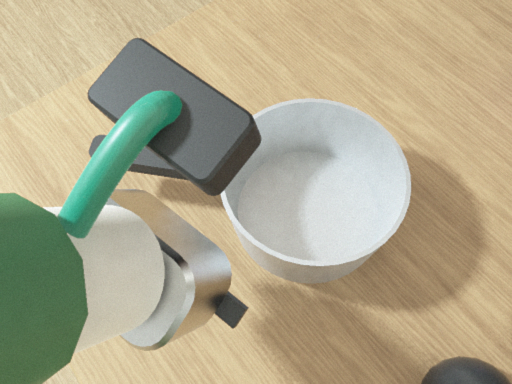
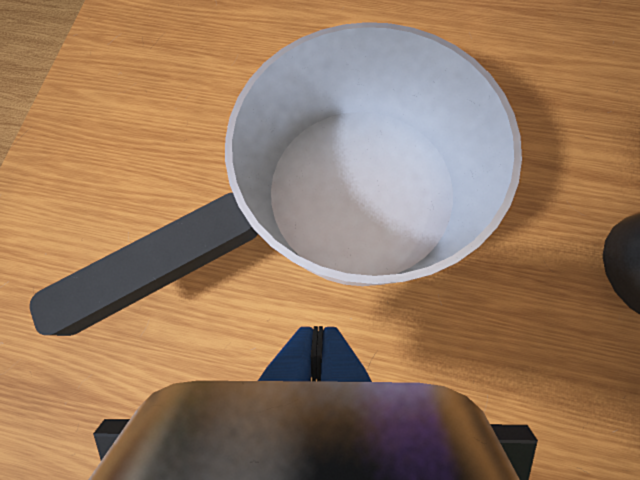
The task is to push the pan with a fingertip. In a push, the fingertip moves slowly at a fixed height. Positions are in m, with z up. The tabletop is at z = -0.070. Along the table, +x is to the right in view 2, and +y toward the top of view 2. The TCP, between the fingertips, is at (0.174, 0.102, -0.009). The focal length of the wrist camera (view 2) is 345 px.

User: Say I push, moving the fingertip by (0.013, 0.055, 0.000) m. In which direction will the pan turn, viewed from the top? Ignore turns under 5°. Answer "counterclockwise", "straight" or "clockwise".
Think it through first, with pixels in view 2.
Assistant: The push goes from (318, 338) to (346, 216).
In view 2, it goes mostly up.
The center of mass is at (354, 180). Projected to the push's height, it's at (359, 147).
The push's line passes through the center of mass.
Pushing up, through the center of mass, slides it with almost no turn.
Answer: straight

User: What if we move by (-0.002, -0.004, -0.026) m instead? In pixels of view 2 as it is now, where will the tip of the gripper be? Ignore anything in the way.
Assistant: (316, 346)

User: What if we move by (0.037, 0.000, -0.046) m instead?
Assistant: (389, 338)
